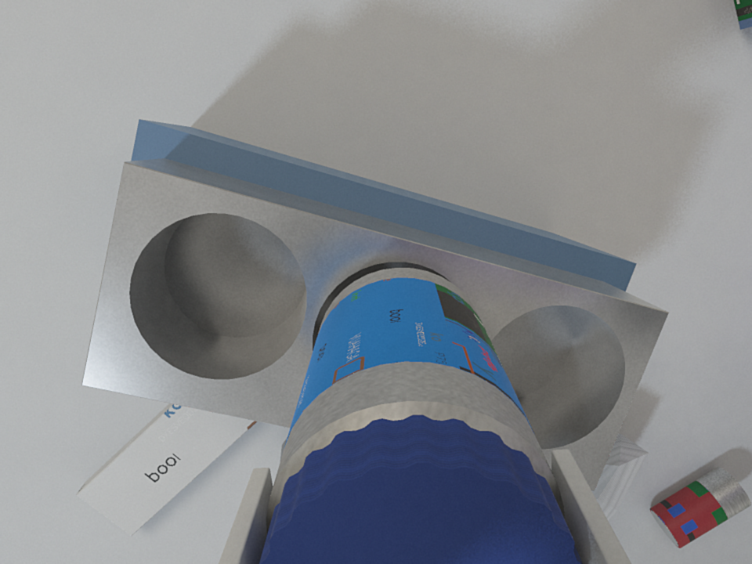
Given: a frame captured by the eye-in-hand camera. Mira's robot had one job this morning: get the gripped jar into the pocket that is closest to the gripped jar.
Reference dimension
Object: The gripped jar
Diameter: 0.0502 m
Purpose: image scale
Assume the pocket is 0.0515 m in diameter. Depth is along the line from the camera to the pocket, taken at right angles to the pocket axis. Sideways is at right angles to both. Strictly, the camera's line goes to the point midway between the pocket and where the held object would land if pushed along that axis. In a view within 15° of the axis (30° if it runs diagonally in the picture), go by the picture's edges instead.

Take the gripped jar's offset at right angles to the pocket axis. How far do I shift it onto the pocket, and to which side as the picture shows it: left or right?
1.4 mm to the left
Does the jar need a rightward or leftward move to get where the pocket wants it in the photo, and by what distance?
Leftward, 1.4 mm
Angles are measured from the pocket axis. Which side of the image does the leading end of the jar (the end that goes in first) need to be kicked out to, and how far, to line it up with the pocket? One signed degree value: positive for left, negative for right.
8°
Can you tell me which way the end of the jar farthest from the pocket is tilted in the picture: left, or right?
Left
